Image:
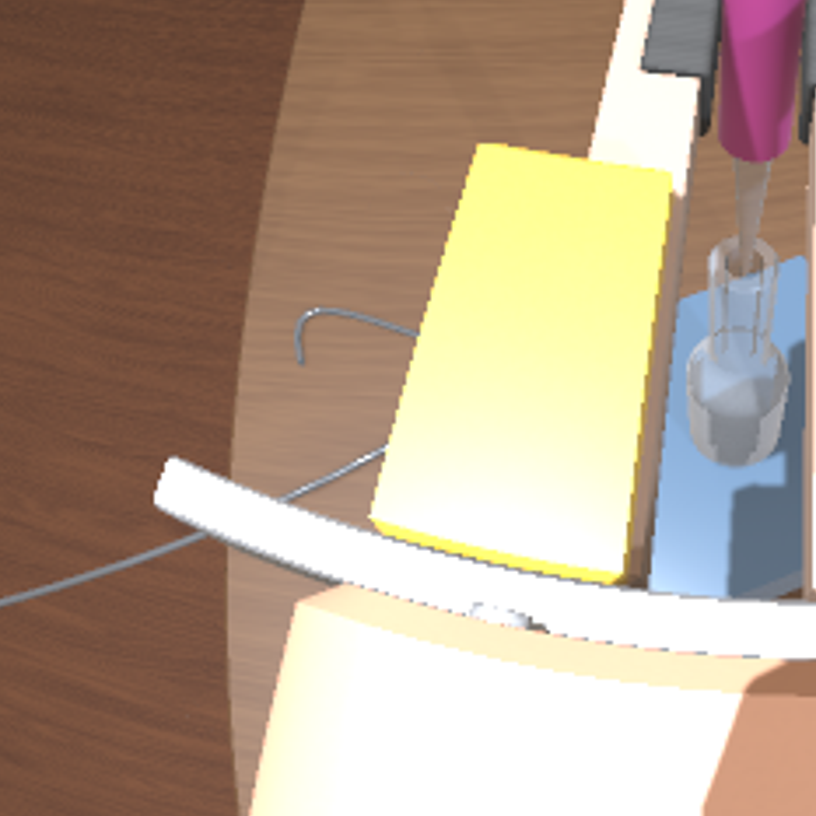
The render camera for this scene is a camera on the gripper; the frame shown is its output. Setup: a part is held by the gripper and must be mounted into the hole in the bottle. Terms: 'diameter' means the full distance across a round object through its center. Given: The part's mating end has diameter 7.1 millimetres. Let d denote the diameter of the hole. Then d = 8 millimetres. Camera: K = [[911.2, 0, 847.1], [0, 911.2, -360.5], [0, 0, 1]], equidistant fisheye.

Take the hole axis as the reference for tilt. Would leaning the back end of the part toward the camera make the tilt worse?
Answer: No

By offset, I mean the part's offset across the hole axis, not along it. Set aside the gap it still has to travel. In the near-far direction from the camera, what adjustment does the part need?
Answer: Move it farther from the camera.

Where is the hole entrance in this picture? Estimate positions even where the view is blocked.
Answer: (744, 262)

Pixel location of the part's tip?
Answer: (745, 274)

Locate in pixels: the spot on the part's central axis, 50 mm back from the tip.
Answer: (754, 128)

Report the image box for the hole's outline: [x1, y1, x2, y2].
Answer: [724, 246, 764, 278]

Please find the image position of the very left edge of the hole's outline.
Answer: (724, 260)

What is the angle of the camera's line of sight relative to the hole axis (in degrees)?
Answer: 28°

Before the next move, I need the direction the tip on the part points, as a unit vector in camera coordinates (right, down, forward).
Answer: [-0.11, 0.93, 0.34]

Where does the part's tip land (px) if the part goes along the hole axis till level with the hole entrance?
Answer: (745, 274)
